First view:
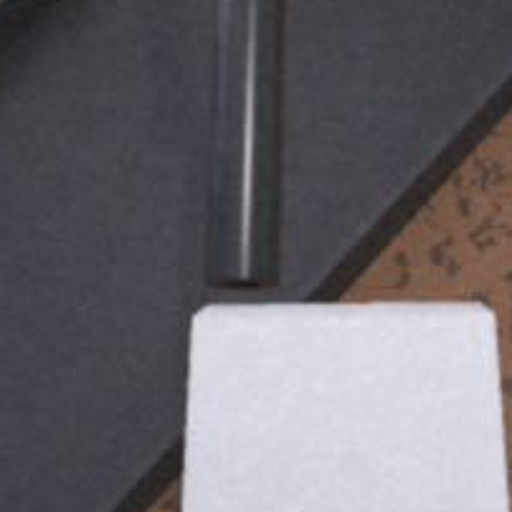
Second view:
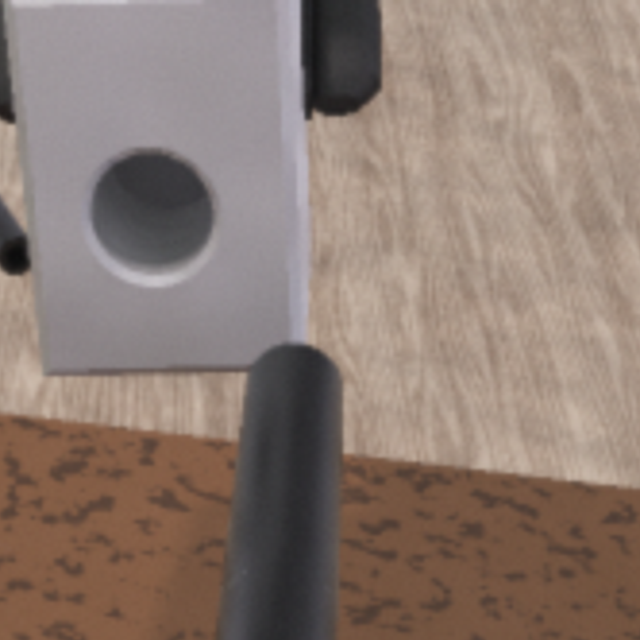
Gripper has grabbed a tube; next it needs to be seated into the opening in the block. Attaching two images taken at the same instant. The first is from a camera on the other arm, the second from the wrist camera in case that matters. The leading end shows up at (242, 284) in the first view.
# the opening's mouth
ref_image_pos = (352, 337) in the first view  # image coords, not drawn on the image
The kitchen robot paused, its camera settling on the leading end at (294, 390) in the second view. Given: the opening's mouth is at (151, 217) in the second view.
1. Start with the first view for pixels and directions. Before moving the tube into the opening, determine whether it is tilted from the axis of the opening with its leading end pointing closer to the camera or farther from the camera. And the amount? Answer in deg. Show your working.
Leading end at (242, 284)
30 mm back along its center line: (250, 33)
If it were straight, that would be at (250, 37)
The difference has a component of 4.0 px closer to the camera
At about 3.43 px/mm, that's 4.0 / 3.43 = 1.2 mm
Its rear end leans asin(1.2 / 30) = 2° that way, so its leading end points farther from the camera
Final answer: farther, 2 degrees

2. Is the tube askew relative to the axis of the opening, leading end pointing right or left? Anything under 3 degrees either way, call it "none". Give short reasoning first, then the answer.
Leading end at (242, 284)
30 mm back along its center line: (250, 33)
If it were straight, that would be at (250, 37)
The difference has a component of 0.2 px left
At about 8.17 px/mm, that's 0.2 / 8.17 = 0.0 mm
Its rear end leans asin(0.0 / 30) = 0° that way
Final answer: none

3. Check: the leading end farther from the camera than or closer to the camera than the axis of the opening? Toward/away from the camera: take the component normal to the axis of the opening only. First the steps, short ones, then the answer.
The first view: leading end at (242, 284), opening at (352, 337)
The second view: leading end at (294, 390), opening at (151, 217)
Let g be the gap along the axis, d the offset away from the first view's camera, and s the offset to the right in the first view
s ≈ -11.3 mm
In the first view it looks 5.7 mm out along the axis: 0.99 g - 0.14 d - 0.01 s = 5.7
In the second view it looks 11.0 mm out along the axis: 0.33 g + 0.89 d + 0.31 s = 11.0
Solving: g = 7.6 mm, d = 13.5 mm
Final answer: farther
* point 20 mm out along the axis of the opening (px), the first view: (350, 138)
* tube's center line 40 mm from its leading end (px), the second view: (280, 586)
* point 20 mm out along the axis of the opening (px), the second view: (133, 301)
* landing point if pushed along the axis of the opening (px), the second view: (296, 357)
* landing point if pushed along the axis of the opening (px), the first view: (240, 356)
